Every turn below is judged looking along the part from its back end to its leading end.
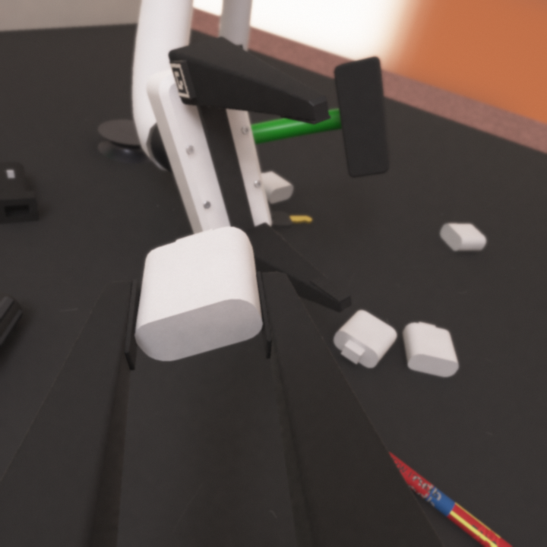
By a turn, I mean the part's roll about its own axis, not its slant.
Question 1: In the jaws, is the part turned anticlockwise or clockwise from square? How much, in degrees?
anticlockwise, 19.2 deg
